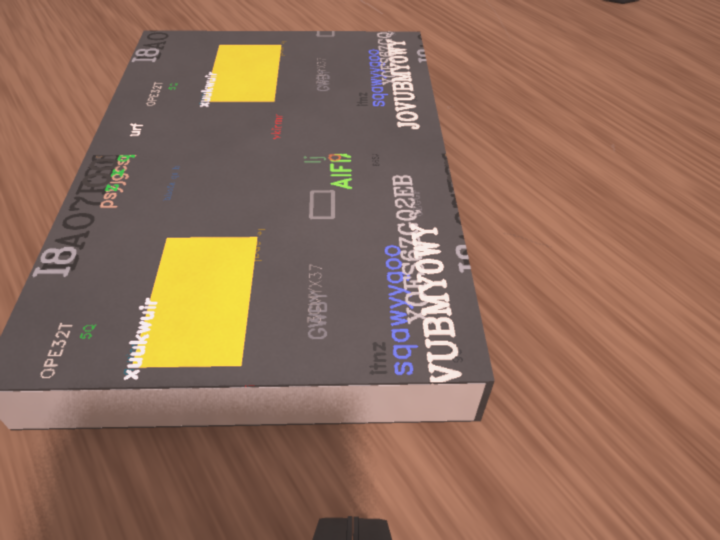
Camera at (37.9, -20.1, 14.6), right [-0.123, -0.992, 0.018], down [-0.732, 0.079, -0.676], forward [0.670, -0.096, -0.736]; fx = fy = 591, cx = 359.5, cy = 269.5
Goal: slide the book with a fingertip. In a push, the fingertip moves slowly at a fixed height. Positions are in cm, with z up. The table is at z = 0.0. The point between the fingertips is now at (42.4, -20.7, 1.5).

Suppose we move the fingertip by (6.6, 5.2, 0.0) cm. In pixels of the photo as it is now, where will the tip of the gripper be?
(141, 307)

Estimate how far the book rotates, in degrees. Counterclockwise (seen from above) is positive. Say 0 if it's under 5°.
-15
